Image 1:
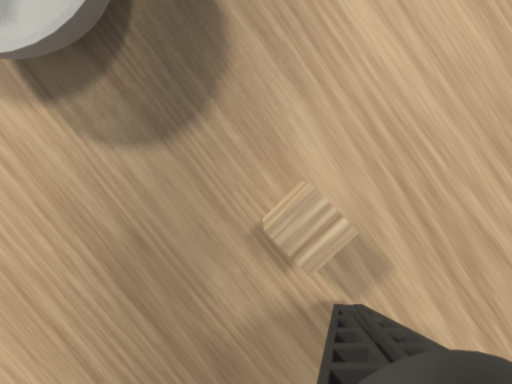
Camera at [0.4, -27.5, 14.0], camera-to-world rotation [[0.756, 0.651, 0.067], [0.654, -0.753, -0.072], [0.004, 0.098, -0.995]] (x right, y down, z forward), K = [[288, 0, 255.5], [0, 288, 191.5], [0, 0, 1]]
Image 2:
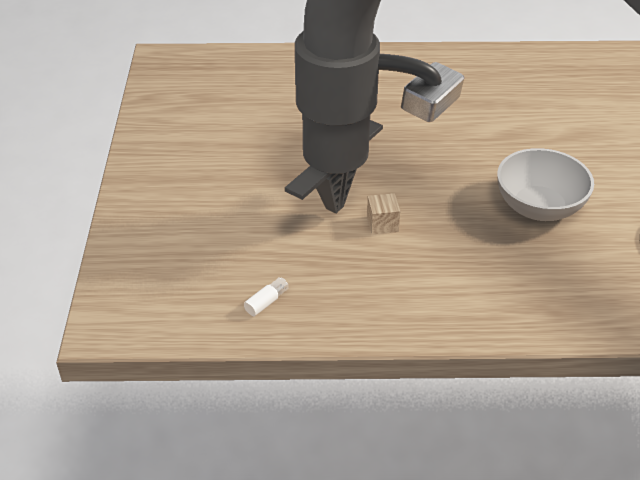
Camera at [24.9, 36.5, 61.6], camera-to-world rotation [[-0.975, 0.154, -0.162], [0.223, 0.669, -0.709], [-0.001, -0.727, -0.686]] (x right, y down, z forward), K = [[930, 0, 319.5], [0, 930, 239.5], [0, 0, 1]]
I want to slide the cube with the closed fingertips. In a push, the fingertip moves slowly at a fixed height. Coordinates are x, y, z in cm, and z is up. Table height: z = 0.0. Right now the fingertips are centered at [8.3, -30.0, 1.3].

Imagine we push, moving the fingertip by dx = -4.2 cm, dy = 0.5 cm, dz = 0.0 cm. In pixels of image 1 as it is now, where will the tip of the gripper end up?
[287, 250]

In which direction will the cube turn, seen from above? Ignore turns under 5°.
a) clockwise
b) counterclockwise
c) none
a

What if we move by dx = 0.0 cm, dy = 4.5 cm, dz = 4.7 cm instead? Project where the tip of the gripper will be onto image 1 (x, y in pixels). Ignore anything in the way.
[505, 290]

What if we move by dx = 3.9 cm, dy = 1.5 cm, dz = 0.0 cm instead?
[430, 345]

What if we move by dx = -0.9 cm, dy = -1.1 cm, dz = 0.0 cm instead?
[317, 321]

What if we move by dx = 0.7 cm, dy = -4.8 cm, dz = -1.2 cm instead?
[287, 378]

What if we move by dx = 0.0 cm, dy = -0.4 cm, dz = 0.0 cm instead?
[341, 322]

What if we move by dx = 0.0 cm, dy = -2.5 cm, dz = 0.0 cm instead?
[311, 354]

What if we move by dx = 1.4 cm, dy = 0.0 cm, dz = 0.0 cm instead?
[369, 335]
